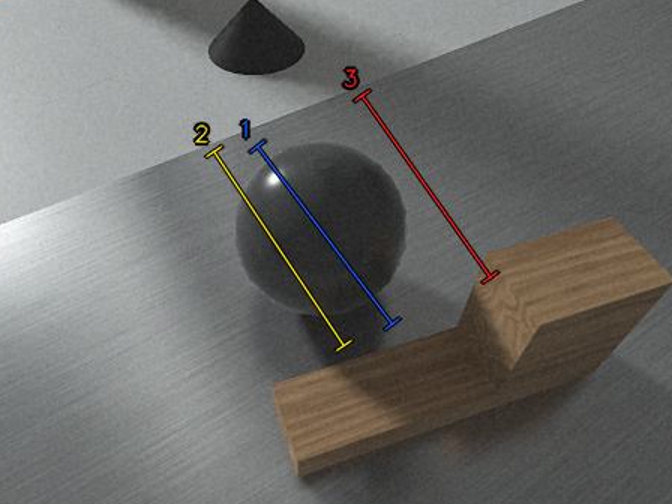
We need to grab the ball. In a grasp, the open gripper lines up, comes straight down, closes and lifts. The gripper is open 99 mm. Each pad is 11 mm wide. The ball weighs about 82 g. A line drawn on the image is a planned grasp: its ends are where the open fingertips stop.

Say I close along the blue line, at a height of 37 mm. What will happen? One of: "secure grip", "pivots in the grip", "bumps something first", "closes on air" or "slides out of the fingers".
secure grip
